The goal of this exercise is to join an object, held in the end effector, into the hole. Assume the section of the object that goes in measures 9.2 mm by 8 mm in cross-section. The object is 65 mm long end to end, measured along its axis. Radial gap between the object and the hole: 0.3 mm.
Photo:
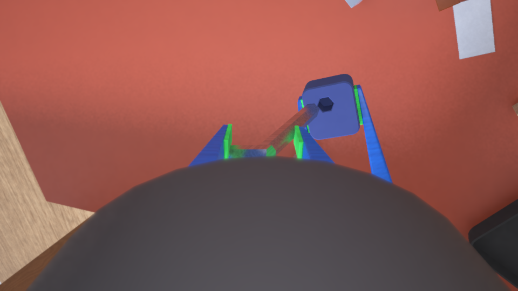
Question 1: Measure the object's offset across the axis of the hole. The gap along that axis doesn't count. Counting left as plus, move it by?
-7 mm
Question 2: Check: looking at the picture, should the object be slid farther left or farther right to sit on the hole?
Farther right
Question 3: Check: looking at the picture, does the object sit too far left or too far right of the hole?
Too far left
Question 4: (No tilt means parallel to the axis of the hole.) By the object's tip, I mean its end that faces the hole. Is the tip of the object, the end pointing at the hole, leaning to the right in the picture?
Yes
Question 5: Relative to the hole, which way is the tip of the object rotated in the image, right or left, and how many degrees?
Right, 16 degrees
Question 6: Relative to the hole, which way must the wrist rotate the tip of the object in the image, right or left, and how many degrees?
Left, 16 degrees
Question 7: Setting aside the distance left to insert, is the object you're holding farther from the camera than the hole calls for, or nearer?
Farther
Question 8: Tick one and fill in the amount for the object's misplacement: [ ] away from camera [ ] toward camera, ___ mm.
Away from camera, 2 mm
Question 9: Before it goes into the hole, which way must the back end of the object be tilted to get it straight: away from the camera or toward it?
The back end must be tilted 7° toward the camera.
